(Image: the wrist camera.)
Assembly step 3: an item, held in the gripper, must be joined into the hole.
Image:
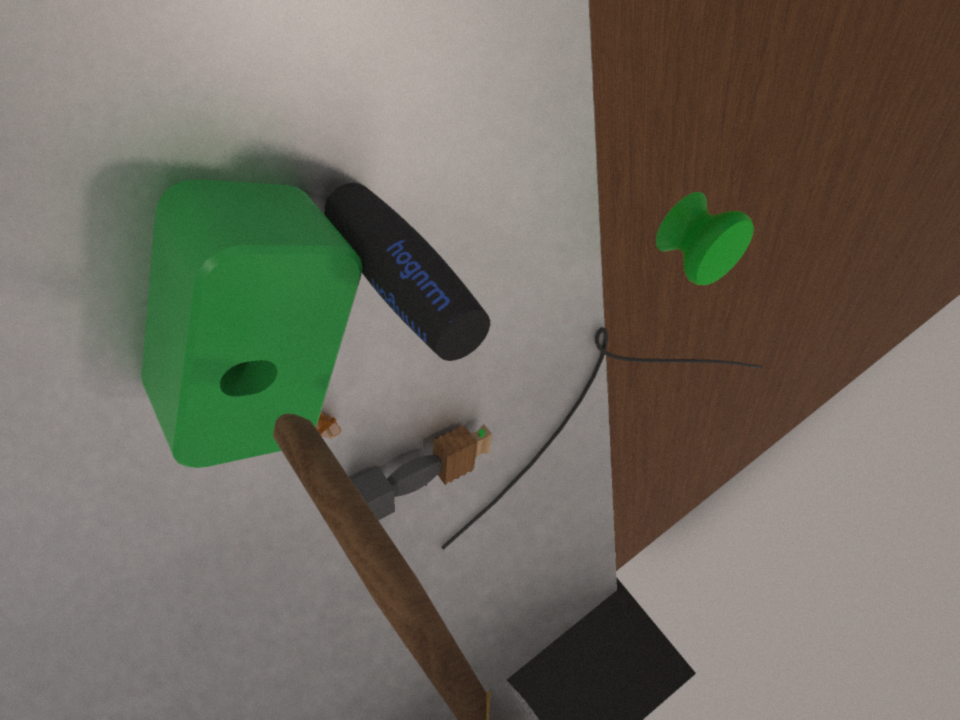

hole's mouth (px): (249, 378)
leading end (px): (287, 420)
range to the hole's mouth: 20.4 cm
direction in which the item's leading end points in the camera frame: [-0.59, -0.62, 0.52]
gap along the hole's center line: 21 mm
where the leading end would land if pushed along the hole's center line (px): (259, 373)
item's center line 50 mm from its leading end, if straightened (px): (368, 561)
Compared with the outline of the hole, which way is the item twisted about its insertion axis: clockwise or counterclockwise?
It's twisted clockwise.
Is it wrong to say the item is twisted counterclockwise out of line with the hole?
Yes
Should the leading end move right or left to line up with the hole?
left
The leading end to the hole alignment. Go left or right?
left
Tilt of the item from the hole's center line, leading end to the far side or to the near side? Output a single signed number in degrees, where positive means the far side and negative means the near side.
0
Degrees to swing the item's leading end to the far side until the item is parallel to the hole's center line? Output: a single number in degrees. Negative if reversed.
0
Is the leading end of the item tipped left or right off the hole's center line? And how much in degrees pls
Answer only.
left, 2°
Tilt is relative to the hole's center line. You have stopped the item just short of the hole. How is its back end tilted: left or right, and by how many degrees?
Right, 2°
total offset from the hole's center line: 3 mm
